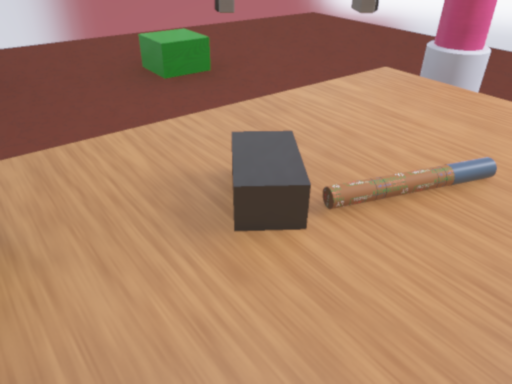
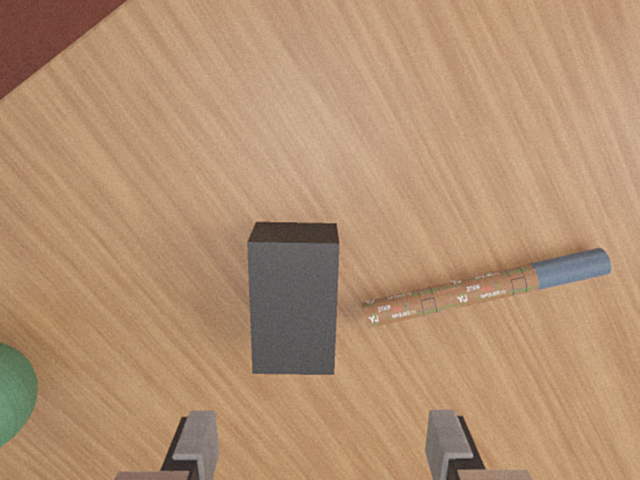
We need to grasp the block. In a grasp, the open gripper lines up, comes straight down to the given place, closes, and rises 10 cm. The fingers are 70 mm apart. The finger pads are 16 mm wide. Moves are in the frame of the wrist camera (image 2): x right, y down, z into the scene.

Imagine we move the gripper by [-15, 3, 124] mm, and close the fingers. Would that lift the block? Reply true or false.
true

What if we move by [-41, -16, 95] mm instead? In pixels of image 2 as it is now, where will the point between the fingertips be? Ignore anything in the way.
[246, 327]

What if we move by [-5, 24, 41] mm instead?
[310, 444]
